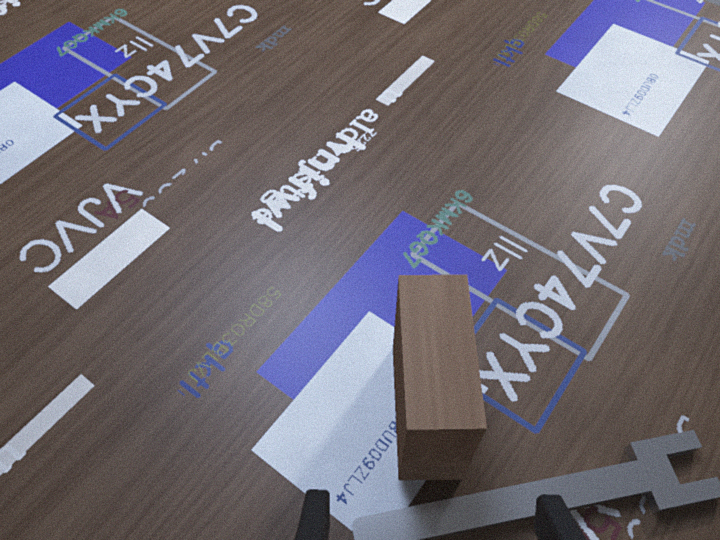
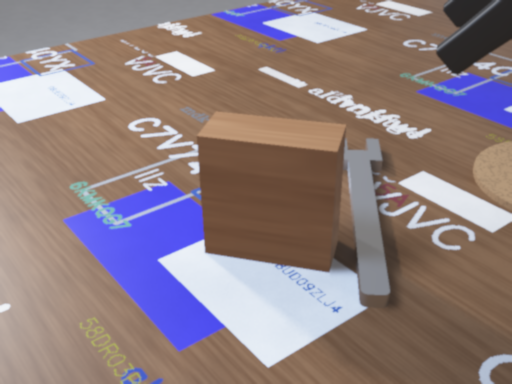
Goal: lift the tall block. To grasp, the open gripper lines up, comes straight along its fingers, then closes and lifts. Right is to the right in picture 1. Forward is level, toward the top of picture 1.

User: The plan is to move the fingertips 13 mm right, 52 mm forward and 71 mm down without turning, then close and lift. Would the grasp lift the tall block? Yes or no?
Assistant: Yes

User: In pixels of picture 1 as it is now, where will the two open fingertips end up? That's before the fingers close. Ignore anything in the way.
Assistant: (374, 409) and (504, 412)

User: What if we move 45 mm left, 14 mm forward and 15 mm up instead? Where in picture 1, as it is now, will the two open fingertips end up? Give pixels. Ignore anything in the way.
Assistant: (140, 431) and (350, 436)

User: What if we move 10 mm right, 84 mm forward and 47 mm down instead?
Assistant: (368, 305) and (499, 307)
